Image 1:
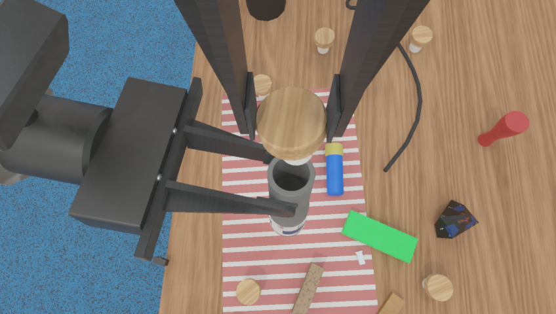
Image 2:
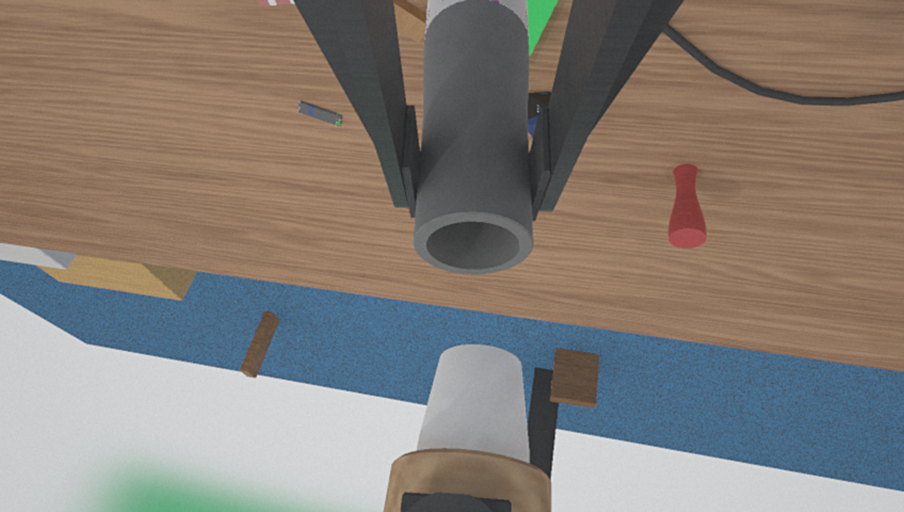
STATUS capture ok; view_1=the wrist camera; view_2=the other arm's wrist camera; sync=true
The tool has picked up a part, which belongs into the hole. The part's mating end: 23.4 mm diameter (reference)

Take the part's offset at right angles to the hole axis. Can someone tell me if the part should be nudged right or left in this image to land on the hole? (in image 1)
It should be nudged left.
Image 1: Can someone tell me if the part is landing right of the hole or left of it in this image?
It's landing right of it.
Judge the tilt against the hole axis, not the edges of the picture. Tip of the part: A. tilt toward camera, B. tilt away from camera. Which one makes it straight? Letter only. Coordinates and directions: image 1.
A
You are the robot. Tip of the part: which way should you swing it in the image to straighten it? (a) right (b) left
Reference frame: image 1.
b
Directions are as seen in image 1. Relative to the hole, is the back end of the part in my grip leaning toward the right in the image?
No
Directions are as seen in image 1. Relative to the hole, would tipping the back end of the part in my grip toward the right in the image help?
Yes
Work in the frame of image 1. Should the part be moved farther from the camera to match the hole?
No
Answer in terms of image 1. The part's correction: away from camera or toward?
Toward the camera.
